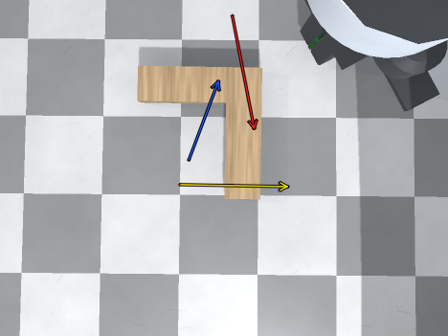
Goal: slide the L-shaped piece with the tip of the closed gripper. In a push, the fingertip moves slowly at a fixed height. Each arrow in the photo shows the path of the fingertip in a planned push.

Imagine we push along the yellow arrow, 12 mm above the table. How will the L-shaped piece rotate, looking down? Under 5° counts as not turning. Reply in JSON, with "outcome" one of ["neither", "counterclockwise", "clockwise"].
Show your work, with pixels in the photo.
The push goes from (180, 184) to (287, 186).
In the photo, it goes mostly right.
The center of mass is at (218, 113).
The push's line passes below the center of mass.
Pushing right, below the center of mass, turns it counterclockwise.
Answer: {"outcome": "counterclockwise"}
